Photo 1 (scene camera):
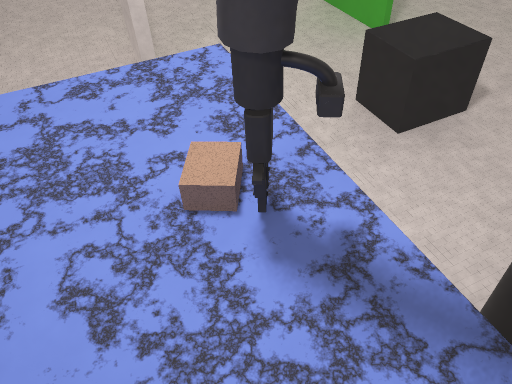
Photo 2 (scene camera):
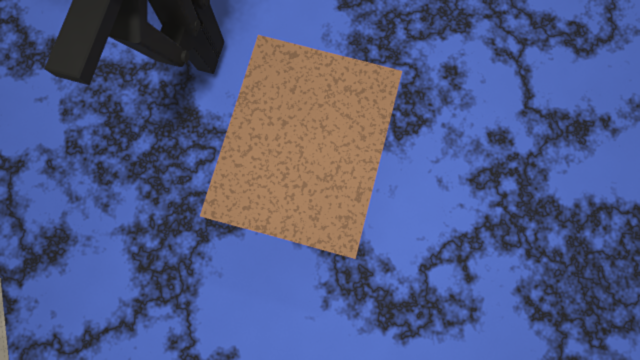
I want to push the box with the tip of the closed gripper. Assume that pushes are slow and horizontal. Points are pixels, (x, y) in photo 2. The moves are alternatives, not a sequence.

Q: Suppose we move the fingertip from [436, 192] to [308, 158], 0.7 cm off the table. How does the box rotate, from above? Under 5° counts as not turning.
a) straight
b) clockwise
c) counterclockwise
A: a

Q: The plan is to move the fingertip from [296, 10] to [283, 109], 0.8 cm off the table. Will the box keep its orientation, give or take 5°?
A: No

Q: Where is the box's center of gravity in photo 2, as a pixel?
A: [306, 153]

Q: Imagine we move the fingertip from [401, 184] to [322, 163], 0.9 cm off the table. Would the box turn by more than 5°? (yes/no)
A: no

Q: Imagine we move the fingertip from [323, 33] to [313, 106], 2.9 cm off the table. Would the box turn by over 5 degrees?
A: No.

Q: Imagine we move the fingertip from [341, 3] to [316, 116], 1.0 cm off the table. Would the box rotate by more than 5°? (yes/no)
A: no
